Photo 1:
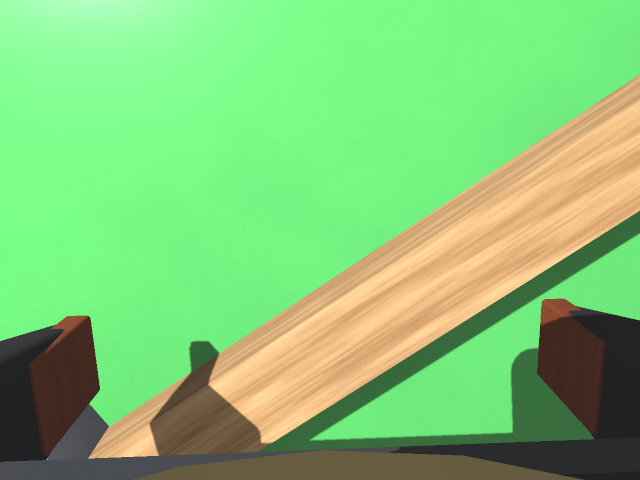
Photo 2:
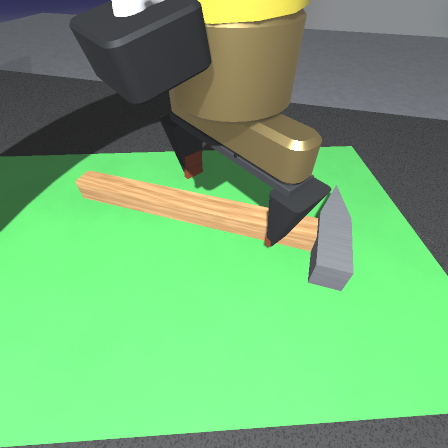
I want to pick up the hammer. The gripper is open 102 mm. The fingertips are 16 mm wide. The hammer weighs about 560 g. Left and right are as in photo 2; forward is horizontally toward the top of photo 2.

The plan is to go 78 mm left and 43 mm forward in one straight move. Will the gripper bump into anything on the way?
No.
